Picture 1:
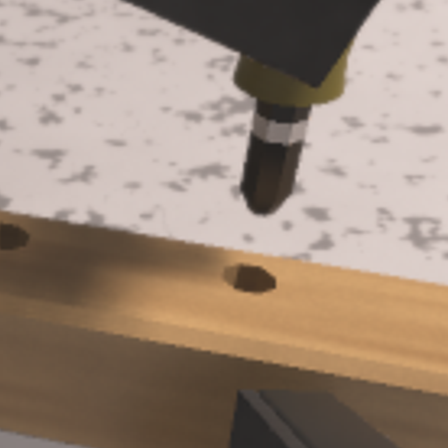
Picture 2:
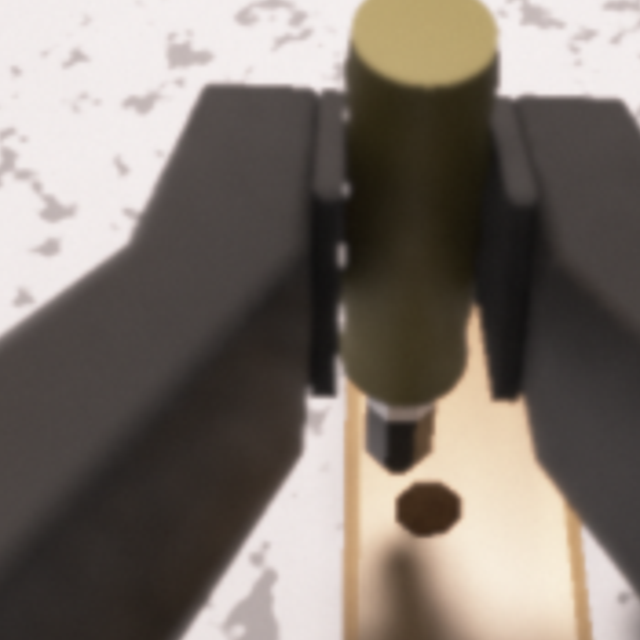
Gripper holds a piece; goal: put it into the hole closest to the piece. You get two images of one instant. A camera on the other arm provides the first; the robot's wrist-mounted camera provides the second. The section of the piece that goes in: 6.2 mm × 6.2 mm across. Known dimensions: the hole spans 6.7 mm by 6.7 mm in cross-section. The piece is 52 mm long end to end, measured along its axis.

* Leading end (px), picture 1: (261, 209)
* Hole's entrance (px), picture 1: (249, 278)
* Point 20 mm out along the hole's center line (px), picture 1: (285, 135)
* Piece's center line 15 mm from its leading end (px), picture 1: (284, 99)
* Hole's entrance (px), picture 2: (428, 508)
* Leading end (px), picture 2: (396, 461)
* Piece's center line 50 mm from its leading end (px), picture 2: (423, 50)
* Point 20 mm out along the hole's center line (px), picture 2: (424, 380)
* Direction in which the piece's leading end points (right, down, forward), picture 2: [-0.07, 0.75, 0.66]
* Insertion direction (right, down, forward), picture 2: [0.00, 0.77, 0.64]
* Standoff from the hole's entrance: 8.5 mm
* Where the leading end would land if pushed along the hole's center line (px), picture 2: (399, 512)
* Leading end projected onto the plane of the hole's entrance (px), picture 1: (247, 266)
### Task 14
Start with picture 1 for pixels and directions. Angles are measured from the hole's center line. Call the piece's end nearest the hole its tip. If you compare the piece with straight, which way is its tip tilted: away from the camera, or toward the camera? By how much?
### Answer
Away from the camera, 4 degrees
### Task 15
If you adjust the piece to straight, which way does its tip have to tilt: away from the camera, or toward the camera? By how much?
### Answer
Toward the camera, 4 degrees
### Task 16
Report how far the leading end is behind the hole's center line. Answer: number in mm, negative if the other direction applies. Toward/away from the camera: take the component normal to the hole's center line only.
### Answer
+2.7
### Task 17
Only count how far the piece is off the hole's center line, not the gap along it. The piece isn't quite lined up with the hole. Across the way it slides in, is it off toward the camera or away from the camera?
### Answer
away
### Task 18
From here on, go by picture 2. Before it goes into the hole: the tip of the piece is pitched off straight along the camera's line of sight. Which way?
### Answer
Away from the lens
